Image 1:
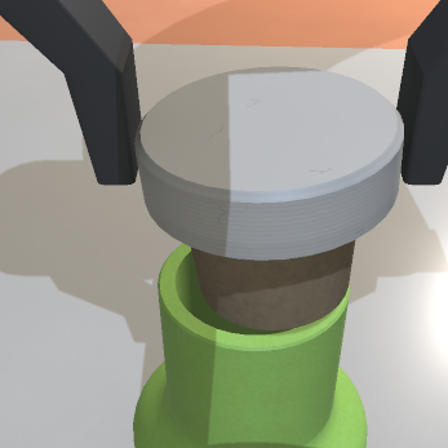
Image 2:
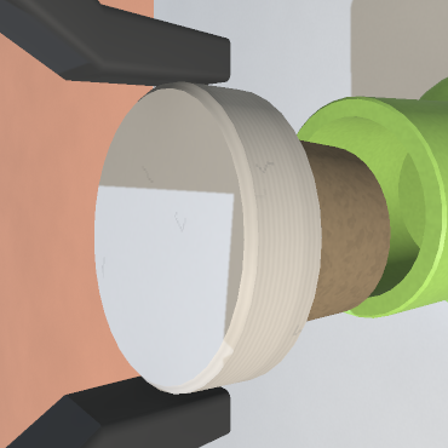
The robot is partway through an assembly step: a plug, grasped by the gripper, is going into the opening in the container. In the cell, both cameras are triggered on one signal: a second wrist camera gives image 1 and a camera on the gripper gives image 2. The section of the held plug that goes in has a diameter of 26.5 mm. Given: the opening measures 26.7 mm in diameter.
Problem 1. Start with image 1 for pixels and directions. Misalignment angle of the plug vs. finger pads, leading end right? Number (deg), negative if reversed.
+4
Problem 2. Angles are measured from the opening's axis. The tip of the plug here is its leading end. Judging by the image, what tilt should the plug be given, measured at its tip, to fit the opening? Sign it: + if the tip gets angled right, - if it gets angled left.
-4°
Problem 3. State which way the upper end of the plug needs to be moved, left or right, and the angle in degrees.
Right, 4 degrees
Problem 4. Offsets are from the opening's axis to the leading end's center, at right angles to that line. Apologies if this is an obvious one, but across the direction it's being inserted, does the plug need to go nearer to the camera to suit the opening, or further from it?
further
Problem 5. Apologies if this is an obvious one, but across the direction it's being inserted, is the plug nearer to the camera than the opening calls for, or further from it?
nearer
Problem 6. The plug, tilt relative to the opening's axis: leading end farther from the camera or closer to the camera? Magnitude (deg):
0°
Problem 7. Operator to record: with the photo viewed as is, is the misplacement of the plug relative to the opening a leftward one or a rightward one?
Rightward
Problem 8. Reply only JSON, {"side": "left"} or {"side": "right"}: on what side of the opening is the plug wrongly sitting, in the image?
{"side": "right"}
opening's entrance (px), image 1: (253, 278)
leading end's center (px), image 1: (274, 276)
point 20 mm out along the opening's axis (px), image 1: (256, 178)
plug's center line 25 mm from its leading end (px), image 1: (268, 143)
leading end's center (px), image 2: (325, 228)
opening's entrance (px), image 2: (350, 206)
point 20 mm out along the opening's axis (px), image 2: (243, 217)
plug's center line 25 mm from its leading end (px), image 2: (181, 232)
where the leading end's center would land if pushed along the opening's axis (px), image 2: (338, 226)
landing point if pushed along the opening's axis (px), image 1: (273, 288)
